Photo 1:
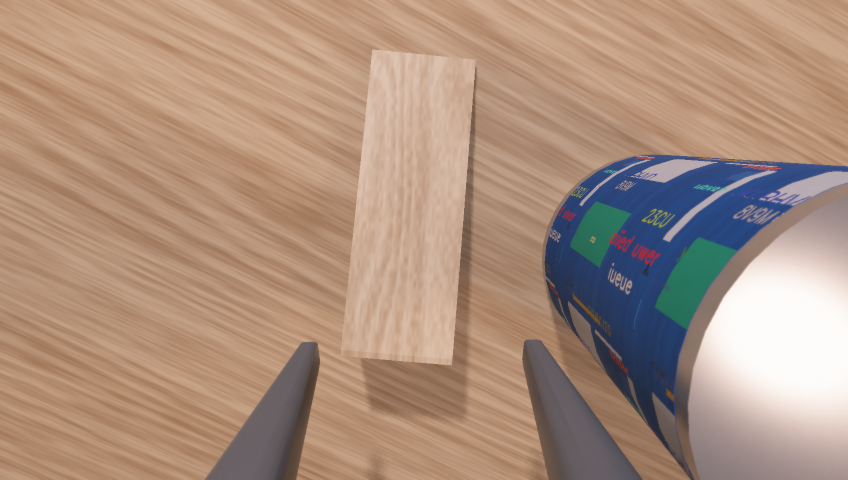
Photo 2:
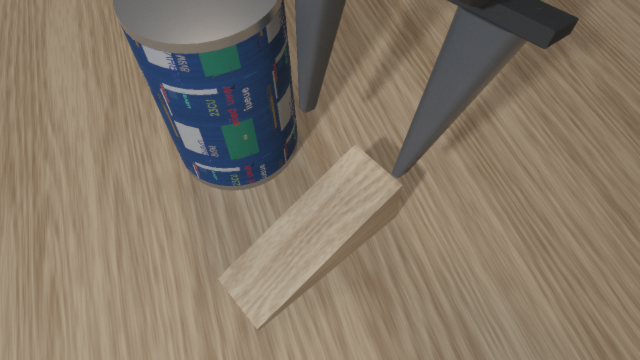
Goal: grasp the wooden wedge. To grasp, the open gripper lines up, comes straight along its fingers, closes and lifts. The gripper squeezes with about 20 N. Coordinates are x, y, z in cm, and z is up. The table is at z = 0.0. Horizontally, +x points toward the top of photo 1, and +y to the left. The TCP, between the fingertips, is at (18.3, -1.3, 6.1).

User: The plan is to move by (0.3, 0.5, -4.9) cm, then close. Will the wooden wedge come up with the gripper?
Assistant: Yes.
